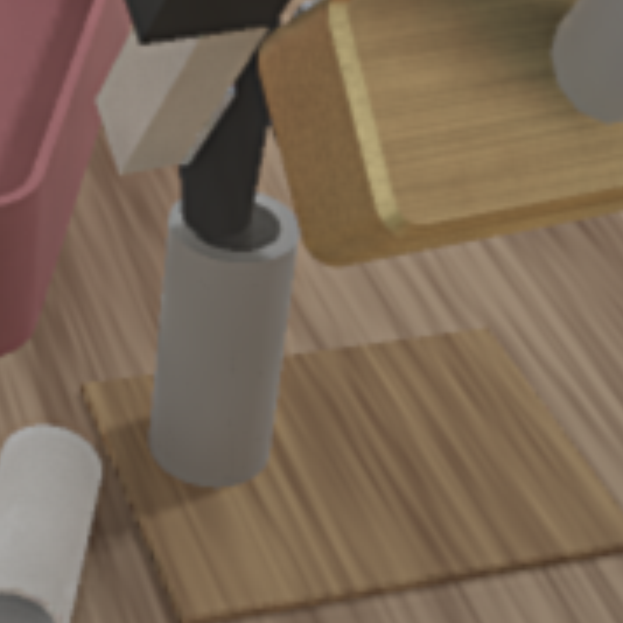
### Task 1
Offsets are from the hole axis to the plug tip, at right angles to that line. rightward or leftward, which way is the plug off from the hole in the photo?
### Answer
leftward
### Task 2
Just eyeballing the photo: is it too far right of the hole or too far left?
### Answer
It's too far left.
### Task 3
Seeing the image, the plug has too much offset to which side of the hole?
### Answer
The left
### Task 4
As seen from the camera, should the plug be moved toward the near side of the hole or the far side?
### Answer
far
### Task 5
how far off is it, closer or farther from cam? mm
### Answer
closer, 5.5 mm
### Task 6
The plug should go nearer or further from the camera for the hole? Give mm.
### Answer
Further, 5.5 mm.
